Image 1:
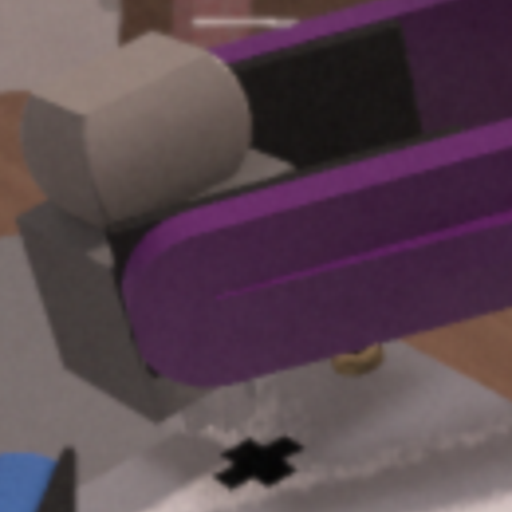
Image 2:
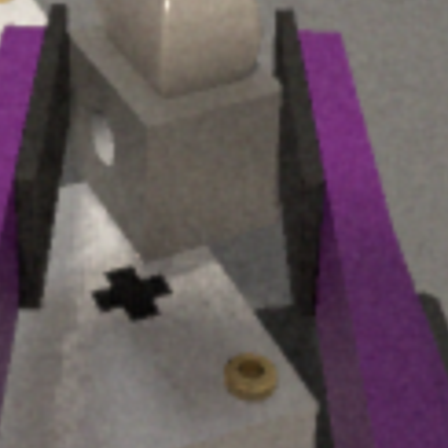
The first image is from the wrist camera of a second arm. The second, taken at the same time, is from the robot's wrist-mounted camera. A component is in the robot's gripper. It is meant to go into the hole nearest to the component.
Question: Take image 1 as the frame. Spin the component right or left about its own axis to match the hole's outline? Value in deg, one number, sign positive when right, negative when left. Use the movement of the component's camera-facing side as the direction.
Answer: -3
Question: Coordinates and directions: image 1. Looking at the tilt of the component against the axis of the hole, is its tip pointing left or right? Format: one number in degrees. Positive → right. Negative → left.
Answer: -1
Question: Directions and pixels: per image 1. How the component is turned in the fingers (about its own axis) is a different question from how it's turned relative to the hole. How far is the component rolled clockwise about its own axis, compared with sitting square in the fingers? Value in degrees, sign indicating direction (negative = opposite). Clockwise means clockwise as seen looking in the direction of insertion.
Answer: -28
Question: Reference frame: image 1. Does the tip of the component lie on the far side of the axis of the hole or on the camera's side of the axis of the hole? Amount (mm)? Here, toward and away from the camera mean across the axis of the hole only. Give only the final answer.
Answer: 4 mm to the far side
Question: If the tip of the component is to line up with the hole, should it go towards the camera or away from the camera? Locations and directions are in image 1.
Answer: towards
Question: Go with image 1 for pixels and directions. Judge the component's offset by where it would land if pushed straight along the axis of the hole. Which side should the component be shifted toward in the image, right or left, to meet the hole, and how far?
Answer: Right, 3 mm
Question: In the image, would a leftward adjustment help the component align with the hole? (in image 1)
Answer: No
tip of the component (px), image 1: x=213, y=411
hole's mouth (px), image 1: x=258, y=462
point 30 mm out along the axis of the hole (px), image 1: x=187, y=213
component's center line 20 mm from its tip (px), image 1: x=168, y=248
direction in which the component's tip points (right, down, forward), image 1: [0.20, 0.79, 0.59]
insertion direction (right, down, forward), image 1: [0.21, 0.79, 0.58]
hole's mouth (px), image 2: x=132, y=292
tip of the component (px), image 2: x=167, y=245
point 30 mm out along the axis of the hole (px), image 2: x=137, y=80
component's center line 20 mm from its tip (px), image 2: x=171, y=107
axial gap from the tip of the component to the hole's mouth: 5 mm
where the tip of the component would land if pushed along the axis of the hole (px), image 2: x=166, y=277
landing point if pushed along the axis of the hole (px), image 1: x=225, y=449
